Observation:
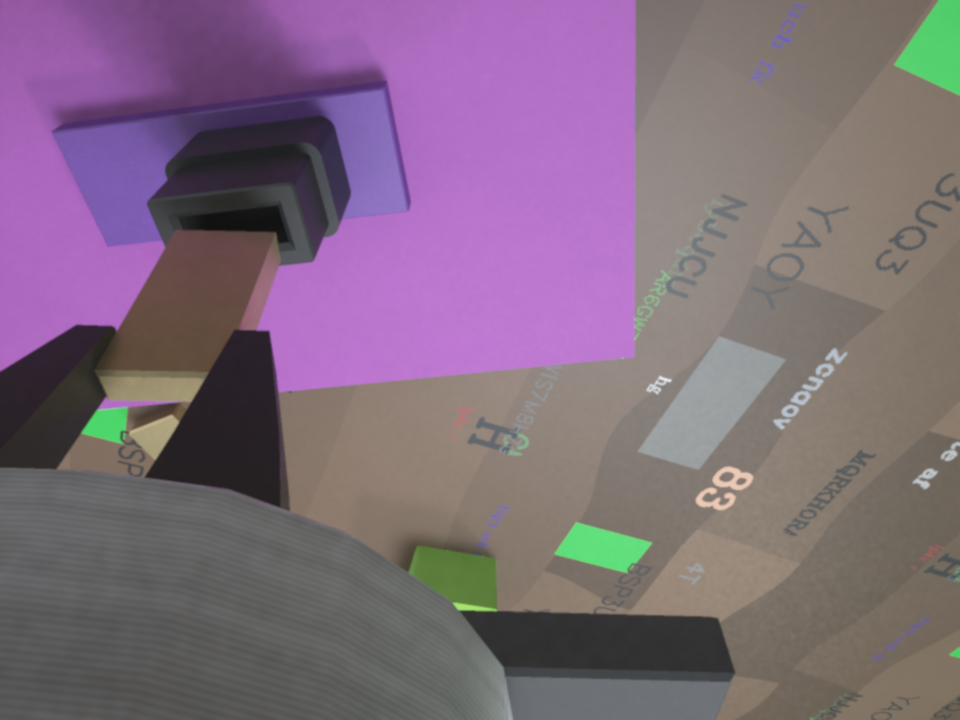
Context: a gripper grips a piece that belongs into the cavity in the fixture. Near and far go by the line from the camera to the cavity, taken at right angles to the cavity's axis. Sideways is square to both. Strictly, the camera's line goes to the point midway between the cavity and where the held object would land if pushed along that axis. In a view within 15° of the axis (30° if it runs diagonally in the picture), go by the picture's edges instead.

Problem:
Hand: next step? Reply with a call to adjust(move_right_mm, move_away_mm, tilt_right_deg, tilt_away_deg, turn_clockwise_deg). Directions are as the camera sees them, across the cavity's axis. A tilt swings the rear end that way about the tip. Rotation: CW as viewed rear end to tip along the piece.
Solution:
adjust(-0.7, 0.7, -4, -4, -9)
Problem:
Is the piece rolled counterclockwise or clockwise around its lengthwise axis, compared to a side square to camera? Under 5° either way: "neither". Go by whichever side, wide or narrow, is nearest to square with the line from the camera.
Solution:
Counterclockwise
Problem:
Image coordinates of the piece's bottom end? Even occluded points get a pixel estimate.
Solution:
(230,243)
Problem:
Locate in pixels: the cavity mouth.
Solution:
(232,232)
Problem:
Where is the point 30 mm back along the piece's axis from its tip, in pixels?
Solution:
(177,358)
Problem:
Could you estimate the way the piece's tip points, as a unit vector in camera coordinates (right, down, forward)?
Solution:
[-0.01, -0.67, 0.74]
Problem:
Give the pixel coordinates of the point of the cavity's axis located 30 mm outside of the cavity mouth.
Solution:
(173,323)
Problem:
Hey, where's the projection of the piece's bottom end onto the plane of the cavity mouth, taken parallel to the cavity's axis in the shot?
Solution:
(237,231)
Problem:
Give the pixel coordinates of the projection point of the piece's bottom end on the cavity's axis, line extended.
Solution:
(224,244)
